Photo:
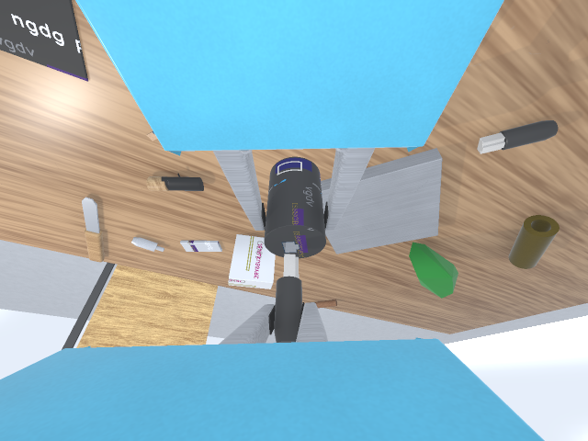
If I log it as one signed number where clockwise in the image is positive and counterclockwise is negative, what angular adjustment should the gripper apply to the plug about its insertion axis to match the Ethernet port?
-9°
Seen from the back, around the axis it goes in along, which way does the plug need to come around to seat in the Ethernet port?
Counterclockwise
